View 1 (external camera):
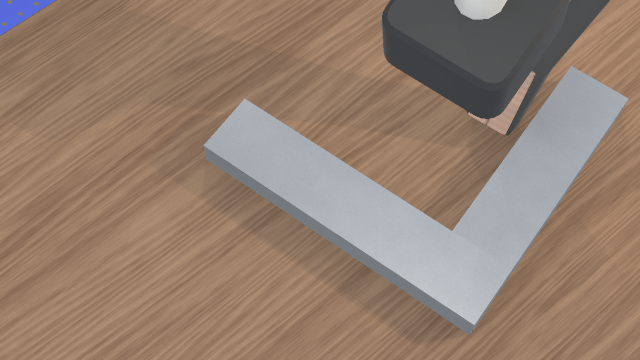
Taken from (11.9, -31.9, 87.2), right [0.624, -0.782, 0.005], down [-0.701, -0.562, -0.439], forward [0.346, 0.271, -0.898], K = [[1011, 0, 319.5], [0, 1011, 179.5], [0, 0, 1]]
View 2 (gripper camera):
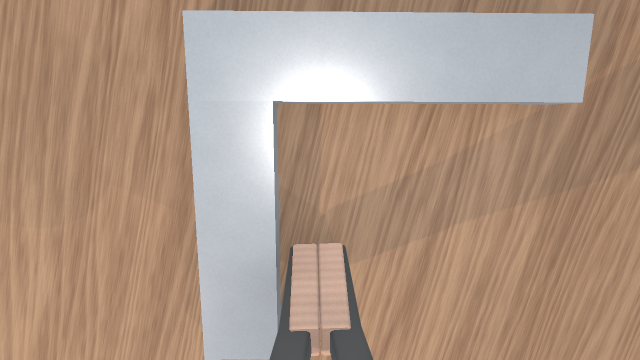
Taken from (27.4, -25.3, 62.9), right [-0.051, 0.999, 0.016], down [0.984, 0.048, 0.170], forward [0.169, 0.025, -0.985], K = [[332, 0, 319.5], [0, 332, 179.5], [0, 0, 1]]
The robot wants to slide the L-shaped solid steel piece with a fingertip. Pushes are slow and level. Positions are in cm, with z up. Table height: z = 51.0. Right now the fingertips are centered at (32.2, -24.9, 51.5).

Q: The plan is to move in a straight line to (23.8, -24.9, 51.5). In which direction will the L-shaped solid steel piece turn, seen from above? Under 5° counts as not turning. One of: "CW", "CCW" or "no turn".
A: no turn
